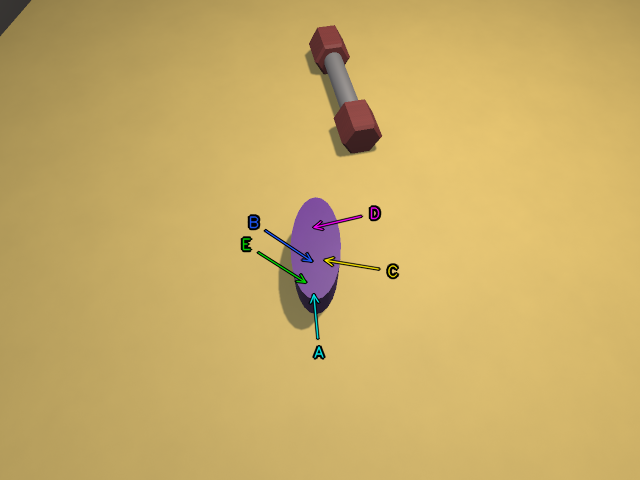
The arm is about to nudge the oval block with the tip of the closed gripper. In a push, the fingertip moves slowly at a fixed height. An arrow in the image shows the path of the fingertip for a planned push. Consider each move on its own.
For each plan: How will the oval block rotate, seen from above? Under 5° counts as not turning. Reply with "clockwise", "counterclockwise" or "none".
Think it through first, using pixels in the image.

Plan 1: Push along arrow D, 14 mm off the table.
Center of mass: (315, 254)
Path: (361, 216) to (314, 227)
Looking along the push, its line passes 34 mm right of the center of mass.
Pushing on the right turns it counterclockwise.
Answer: counterclockwise

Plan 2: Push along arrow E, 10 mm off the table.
Center of mass: (315, 254)
Path: (258, 252) to (305, 282)
Looking along the push, its line passes 25 mm right of the center of mass.
Pushing on the right turns it counterclockwise.
Answer: counterclockwise
